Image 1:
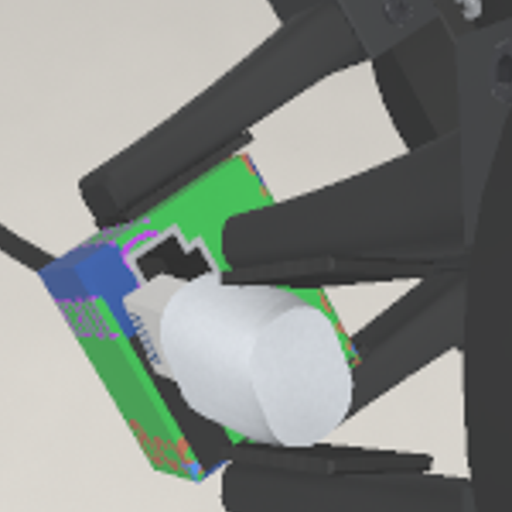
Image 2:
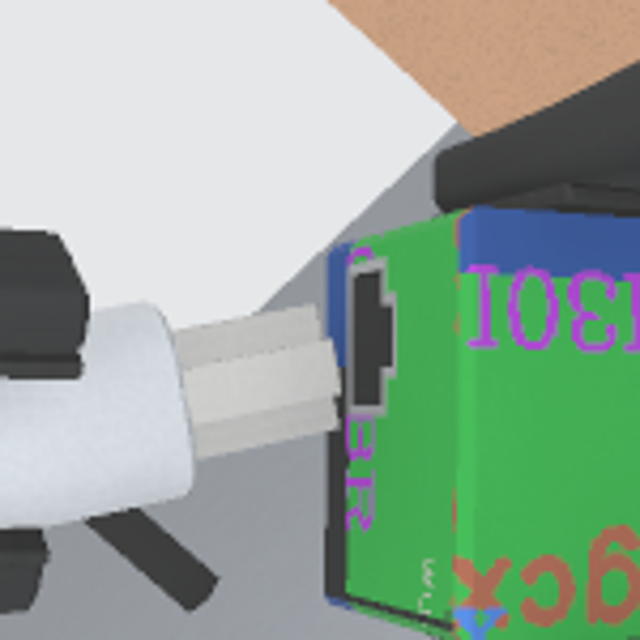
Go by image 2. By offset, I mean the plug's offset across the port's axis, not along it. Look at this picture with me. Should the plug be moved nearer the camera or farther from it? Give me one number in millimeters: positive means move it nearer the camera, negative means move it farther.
+5.9 mm

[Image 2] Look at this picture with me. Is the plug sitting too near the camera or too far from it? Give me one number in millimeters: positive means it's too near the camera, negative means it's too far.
-5.9 mm

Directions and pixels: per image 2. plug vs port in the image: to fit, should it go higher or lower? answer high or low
high

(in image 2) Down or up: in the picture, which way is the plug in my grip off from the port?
down

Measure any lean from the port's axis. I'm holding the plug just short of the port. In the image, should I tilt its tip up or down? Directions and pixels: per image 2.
Down
